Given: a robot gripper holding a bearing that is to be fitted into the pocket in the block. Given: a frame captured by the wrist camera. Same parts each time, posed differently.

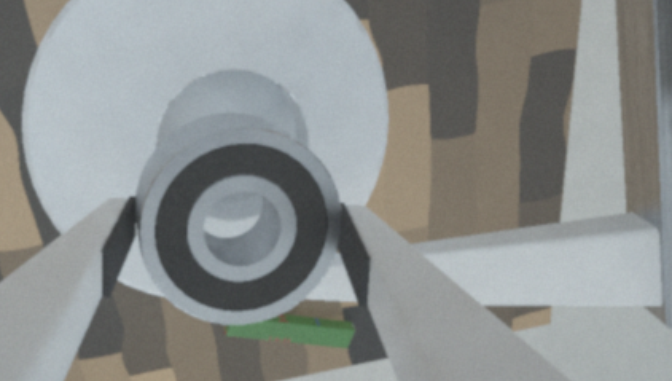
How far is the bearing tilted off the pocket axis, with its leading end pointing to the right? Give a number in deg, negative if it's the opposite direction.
-3.1
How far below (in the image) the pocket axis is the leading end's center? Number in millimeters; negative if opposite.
4.2
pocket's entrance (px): [233, 146]
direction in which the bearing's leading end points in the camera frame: [-0.13, -0.20, 0.97]
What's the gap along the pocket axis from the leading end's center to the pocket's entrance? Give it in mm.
Unclear when looking along the axis: roughly 25 to 41 mm. A look from the side would settle it.

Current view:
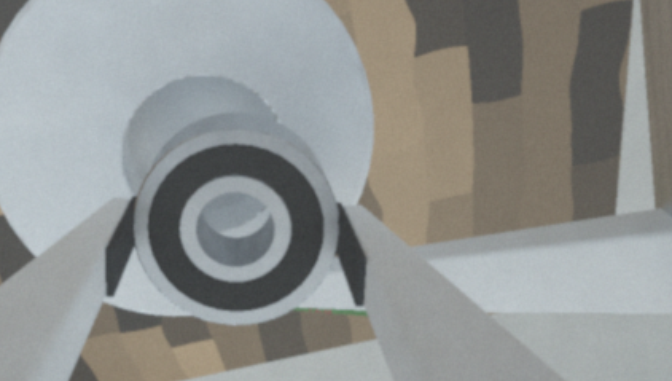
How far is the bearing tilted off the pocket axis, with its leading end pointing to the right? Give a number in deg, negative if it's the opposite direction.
3.3
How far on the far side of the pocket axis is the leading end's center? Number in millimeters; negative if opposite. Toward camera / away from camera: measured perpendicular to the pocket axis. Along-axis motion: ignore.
3.5
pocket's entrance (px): [203, 157]
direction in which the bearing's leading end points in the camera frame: [0.06, -0.21, 0.98]
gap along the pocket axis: 18.7 mm

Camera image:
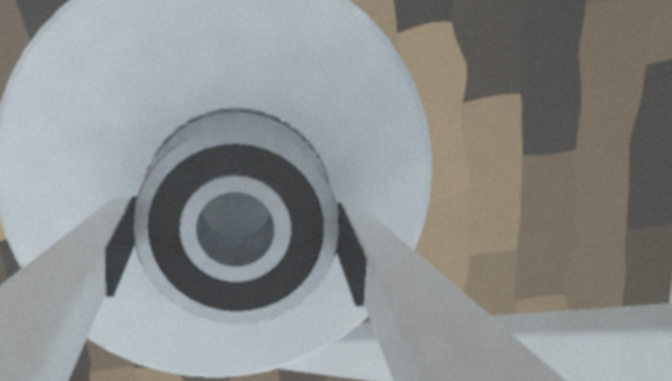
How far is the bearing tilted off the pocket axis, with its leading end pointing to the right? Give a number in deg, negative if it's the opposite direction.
0.0
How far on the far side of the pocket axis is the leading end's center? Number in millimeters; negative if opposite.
0.0
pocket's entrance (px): [235, 200]
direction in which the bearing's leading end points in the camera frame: [0.06, -0.21, 0.98]
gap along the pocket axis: 2.0 mm

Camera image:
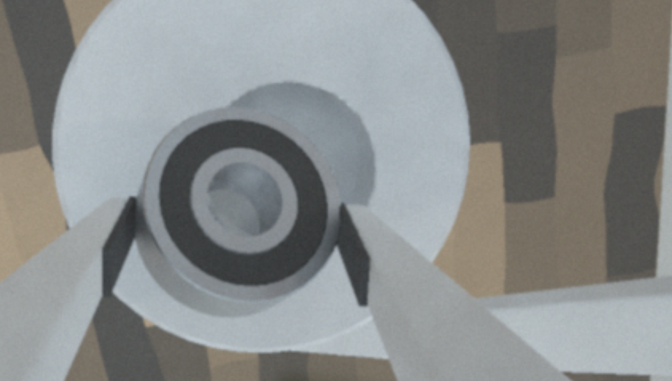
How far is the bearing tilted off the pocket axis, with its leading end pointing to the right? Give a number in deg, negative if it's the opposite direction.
-11.8
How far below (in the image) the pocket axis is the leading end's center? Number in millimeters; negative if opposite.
8.1
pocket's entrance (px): [288, 170]
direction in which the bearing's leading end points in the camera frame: [-0.20, 0.41, 0.89]
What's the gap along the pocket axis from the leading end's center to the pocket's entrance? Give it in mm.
Unclear when looking along the axis: roughly 7 to 21 mm. A look from the side would settle it.
